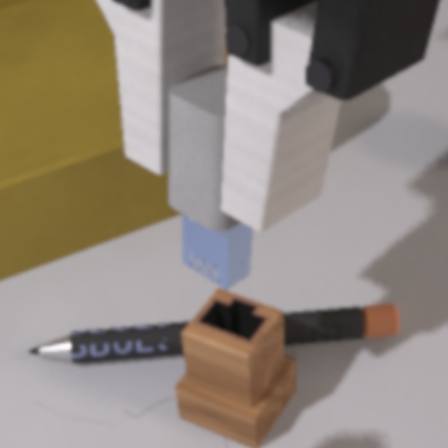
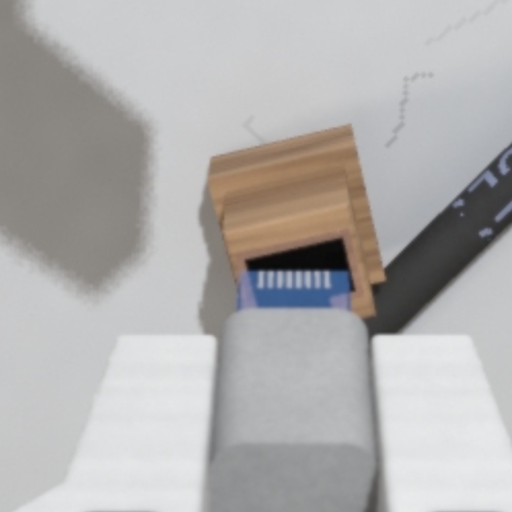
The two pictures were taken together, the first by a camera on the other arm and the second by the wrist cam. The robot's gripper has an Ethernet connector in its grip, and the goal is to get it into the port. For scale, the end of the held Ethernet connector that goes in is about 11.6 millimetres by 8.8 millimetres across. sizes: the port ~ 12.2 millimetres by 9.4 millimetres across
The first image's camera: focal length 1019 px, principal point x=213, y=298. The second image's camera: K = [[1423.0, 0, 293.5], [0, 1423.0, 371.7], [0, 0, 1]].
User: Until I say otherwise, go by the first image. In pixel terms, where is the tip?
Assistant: x=215, y=269

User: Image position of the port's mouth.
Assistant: x=232, y=320

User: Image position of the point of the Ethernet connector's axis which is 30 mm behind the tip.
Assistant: x=221, y=132

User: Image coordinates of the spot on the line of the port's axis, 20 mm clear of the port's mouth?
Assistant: x=227, y=247

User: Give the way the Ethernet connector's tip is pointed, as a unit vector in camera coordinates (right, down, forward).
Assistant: [-0.03, 0.77, 0.64]

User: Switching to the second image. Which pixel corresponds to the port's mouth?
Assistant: x=300, y=275

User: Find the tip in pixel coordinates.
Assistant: x=294, y=296

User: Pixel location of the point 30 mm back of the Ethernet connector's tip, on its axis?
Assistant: x=294, y=458

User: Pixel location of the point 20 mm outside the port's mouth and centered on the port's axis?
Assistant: x=303, y=342

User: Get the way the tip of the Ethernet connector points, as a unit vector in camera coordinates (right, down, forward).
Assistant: [0.00, -0.53, 0.85]

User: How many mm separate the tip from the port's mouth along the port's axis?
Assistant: 18.0 mm

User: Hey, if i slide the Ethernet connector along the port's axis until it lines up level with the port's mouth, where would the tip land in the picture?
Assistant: x=291, y=240

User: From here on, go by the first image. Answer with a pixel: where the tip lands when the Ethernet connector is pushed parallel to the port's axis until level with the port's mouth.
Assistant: x=221, y=334

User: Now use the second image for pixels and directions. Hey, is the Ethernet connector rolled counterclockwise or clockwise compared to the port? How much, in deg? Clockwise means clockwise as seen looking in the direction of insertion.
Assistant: Clockwise, 13.3°

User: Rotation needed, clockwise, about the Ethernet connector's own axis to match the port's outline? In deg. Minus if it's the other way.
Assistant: -13.3

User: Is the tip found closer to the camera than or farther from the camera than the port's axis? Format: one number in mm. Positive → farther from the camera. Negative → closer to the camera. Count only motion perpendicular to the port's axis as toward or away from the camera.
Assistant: -4.5

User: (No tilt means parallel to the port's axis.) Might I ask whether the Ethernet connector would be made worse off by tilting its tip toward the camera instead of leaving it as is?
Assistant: Yes

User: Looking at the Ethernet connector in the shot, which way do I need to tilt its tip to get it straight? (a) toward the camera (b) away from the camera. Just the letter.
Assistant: b

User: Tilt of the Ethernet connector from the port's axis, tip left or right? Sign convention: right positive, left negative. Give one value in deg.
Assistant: +1.1
